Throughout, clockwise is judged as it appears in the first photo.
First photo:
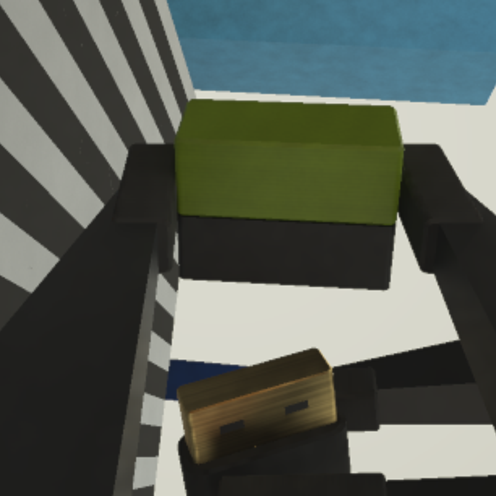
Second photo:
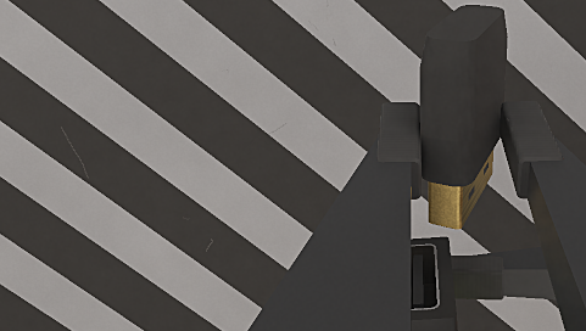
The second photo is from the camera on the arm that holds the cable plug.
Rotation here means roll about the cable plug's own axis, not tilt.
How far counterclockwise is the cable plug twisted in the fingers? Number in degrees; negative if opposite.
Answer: 22.1
